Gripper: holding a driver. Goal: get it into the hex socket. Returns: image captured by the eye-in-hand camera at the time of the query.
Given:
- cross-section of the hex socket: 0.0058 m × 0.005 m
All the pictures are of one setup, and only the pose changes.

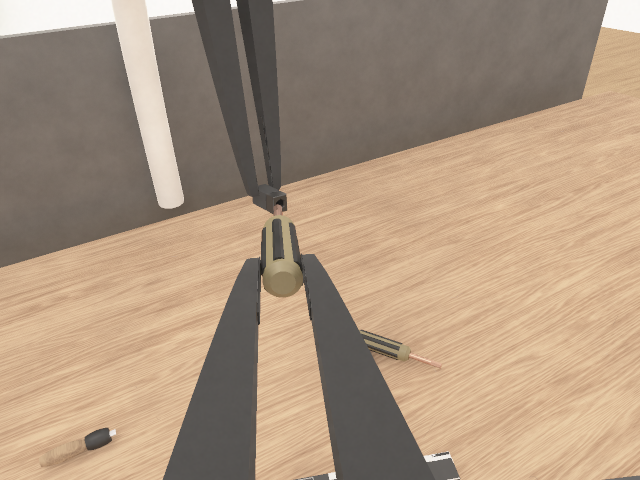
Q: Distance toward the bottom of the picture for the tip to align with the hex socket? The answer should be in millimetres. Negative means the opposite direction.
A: -2.8
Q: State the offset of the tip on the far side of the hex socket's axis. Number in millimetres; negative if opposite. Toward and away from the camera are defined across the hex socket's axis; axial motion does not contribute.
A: -3.5
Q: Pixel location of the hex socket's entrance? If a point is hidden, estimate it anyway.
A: (280, 204)
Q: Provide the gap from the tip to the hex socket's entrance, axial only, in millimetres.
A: 4.0

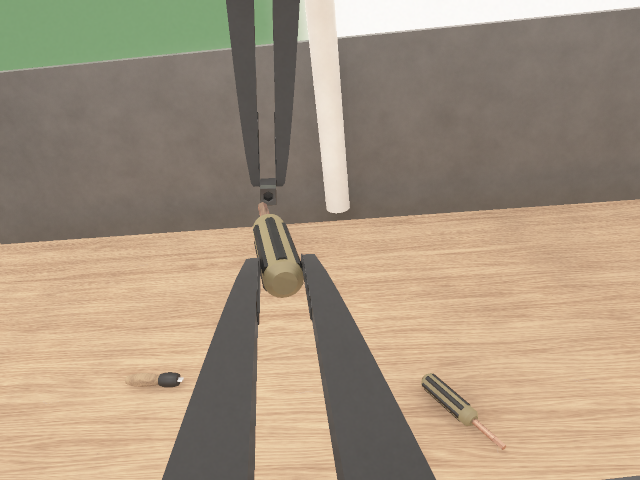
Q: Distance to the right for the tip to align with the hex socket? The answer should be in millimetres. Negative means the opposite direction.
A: 3.3
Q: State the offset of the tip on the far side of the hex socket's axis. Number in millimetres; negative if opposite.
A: 0.9
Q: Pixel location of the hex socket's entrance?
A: (268, 197)
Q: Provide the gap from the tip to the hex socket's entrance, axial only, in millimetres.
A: 14.6

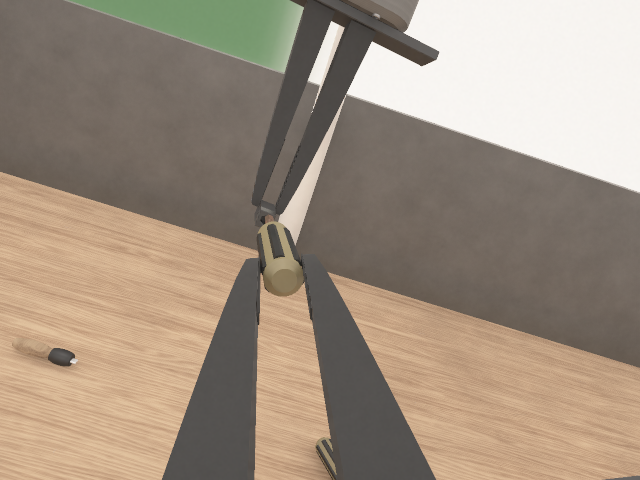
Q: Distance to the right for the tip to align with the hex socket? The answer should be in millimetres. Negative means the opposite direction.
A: -2.1
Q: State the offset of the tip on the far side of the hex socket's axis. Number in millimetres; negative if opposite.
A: -4.1
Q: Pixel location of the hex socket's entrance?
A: (265, 220)
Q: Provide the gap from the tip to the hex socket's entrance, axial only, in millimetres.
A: 10.3

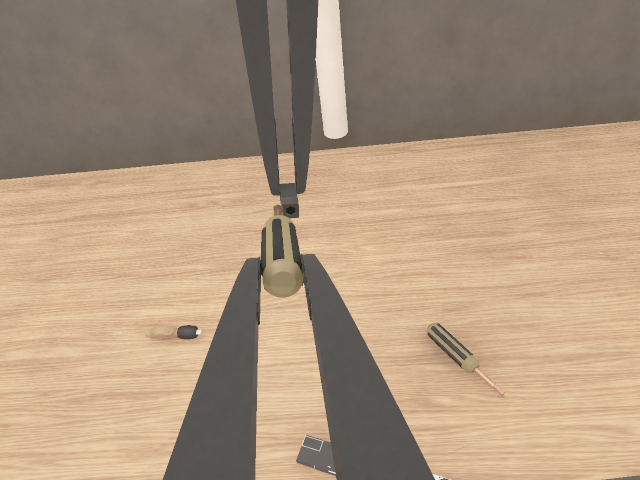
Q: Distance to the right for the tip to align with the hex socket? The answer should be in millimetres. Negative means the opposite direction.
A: 7.0
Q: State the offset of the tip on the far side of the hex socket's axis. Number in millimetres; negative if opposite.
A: -5.7
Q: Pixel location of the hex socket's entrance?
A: (290, 211)
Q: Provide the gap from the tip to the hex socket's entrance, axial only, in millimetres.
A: 4.2

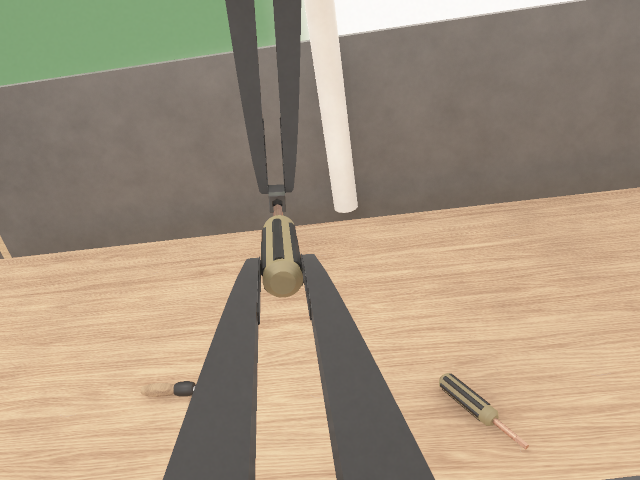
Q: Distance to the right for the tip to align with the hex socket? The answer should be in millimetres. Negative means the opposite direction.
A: 0.0
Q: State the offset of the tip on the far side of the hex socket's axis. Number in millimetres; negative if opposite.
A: 0.0
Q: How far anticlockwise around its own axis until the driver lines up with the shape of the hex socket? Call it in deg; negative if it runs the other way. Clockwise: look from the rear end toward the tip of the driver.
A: 0
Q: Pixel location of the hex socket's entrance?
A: (277, 204)
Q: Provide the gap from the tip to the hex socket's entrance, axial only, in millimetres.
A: 7.7

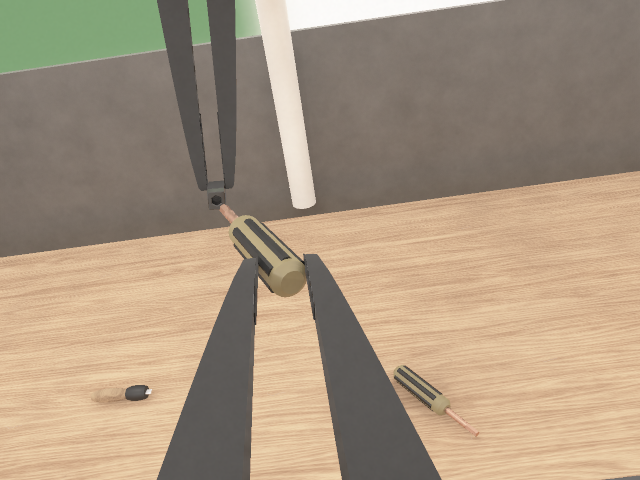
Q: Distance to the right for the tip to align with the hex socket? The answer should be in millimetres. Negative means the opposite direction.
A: -4.1
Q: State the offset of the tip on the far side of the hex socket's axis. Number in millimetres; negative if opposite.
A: 0.3
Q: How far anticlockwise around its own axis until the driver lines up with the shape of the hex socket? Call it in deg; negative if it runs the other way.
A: 8
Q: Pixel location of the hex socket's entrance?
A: (216, 200)
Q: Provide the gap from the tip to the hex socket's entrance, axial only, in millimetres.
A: 11.4

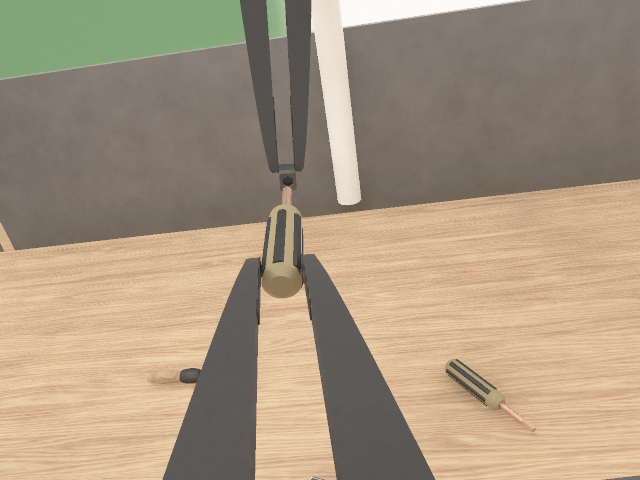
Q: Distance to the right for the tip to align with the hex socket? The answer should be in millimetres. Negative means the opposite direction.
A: 1.1
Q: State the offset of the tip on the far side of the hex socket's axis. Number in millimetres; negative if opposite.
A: 1.0
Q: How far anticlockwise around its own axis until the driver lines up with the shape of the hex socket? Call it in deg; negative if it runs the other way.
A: 0
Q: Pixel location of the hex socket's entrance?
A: (288, 182)
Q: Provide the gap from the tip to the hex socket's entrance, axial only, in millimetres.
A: 13.0

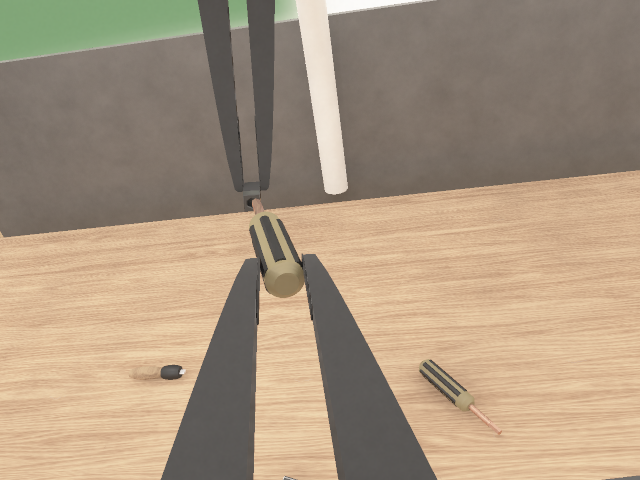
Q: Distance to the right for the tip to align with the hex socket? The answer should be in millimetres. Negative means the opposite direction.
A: -2.2
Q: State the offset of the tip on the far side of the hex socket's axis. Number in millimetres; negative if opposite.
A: -5.1
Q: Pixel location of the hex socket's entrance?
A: (251, 203)
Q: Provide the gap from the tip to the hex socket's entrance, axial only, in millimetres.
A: 11.6
